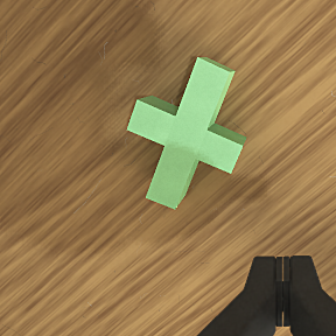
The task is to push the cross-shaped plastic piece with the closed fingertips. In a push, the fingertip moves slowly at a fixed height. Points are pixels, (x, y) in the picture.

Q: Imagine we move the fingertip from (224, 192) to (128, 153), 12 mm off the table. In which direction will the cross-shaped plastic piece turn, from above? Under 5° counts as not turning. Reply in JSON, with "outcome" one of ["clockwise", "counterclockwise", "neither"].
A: {"outcome": "clockwise"}
